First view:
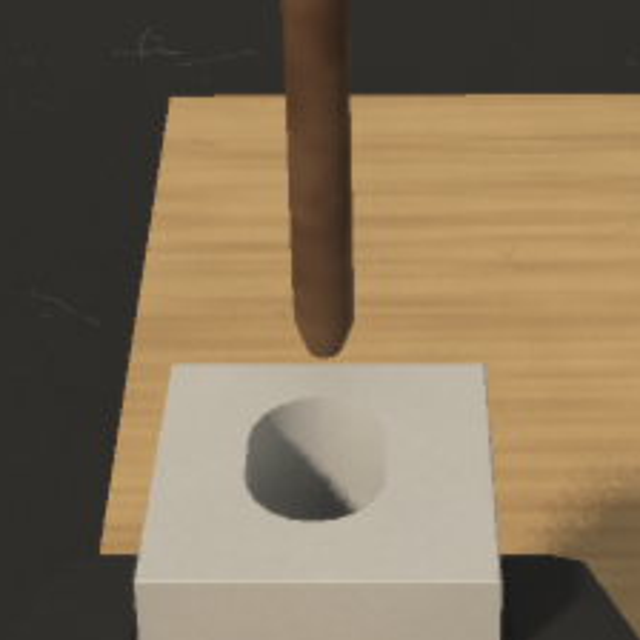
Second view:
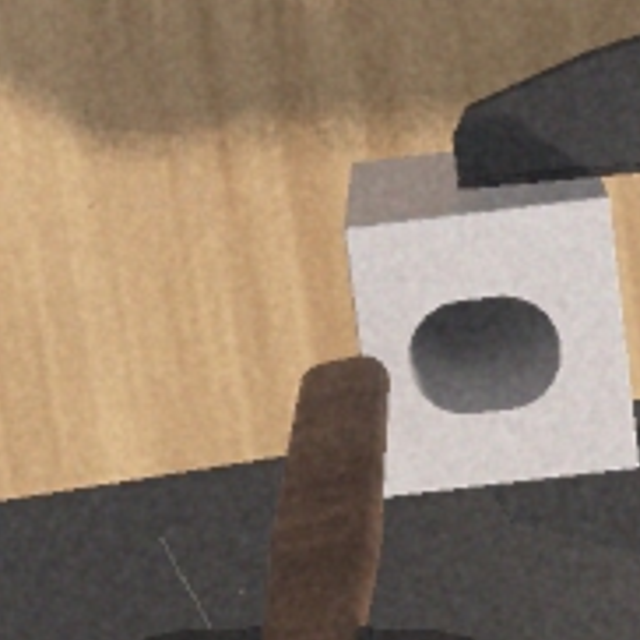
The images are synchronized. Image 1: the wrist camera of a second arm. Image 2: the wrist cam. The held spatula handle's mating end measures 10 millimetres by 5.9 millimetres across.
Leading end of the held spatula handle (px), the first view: (324, 340)
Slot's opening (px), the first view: (316, 456)
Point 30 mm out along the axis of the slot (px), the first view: (310, 179)
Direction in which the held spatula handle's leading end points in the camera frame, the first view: [0.01, 0.90, 0.43]
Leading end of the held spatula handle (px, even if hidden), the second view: (346, 374)
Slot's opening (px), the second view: (484, 355)
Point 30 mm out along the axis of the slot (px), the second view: (495, 442)
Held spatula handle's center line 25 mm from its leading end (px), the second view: (336, 449)
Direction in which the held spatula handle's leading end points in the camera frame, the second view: [0.02, -0.11, 0.99]
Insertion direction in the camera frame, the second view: [0.01, -0.10, 0.99]
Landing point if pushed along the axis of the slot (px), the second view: (346, 369)
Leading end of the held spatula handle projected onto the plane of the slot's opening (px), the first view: (324, 353)
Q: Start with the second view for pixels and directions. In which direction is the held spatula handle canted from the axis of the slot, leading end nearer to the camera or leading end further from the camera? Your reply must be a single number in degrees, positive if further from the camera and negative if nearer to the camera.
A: 0
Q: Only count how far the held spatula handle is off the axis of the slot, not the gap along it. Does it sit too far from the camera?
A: Yes.
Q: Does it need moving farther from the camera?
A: No.
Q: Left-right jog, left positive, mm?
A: -15.5 mm
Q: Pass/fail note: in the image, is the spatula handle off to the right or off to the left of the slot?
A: Off to the left
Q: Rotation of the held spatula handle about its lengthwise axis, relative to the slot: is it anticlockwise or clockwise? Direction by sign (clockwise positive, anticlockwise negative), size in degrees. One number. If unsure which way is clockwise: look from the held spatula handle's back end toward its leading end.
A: -6
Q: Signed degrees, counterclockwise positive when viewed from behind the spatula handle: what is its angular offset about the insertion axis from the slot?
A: +6
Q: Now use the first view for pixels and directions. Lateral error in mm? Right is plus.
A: 1.0 mm
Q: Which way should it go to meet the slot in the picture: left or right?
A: Left
